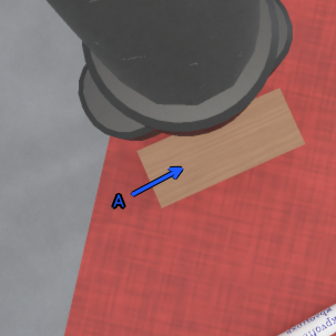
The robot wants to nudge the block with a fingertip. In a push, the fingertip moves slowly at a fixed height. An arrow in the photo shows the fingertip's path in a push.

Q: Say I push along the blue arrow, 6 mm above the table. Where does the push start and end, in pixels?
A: From [133, 194] to [180, 169]

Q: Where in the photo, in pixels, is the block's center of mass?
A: [220, 147]

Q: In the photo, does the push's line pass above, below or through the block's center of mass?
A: Through it

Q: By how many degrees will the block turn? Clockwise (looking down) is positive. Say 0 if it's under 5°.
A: 0
